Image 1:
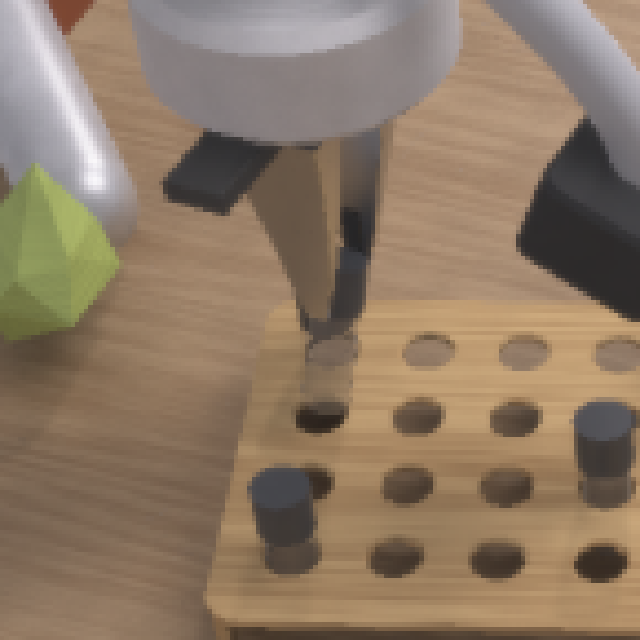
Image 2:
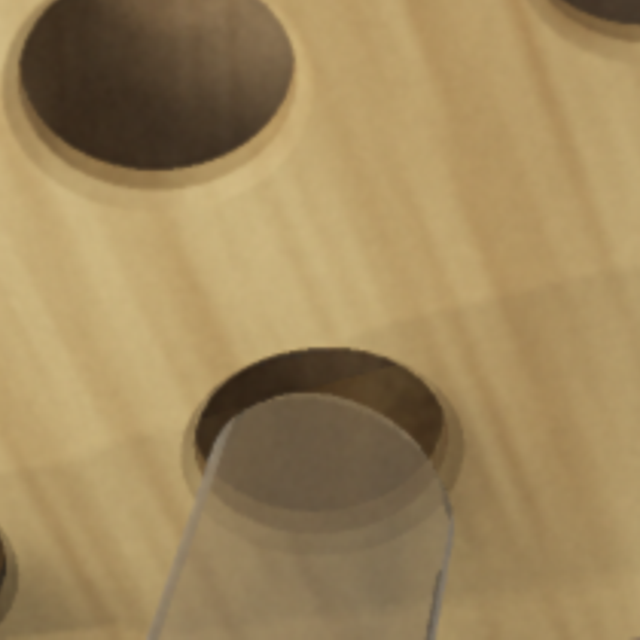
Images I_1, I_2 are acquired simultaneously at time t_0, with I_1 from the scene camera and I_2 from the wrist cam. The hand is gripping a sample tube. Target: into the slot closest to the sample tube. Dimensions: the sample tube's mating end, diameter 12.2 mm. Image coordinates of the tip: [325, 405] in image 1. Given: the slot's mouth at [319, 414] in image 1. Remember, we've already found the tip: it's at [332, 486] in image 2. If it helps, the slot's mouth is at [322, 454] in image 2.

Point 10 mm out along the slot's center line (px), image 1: [314, 384]
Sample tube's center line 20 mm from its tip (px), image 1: [332, 333]
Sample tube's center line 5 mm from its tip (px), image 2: [311, 567]
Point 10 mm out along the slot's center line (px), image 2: [344, 635]
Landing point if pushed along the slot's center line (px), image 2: [324, 421]
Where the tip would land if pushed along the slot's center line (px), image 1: [327, 416]

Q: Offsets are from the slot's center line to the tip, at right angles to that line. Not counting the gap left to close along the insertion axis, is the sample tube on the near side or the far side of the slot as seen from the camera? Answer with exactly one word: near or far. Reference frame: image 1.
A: near

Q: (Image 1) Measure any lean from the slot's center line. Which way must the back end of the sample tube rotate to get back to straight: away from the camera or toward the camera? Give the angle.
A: Toward the camera, 12°

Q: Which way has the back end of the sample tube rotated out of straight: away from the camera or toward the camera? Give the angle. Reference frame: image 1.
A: Away from the camera, 12°

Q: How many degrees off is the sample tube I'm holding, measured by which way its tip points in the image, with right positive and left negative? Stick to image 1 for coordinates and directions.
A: -14°

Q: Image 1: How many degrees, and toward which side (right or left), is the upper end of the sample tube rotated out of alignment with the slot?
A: 14° to the right
